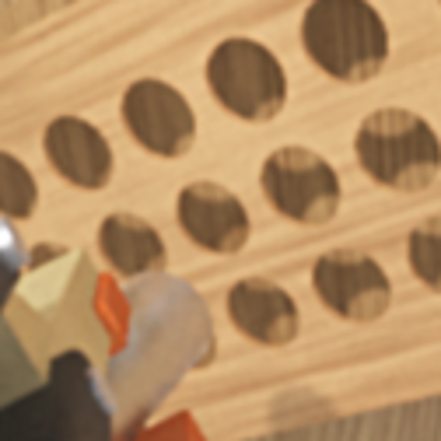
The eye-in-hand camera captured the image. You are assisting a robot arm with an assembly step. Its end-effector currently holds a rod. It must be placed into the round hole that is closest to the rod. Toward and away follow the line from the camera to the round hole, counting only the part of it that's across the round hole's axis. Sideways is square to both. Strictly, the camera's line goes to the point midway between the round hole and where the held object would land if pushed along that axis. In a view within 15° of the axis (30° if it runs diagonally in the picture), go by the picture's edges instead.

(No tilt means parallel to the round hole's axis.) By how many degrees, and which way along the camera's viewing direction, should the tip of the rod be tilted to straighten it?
5° toward the camera

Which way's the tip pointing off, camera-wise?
Away from the camera.
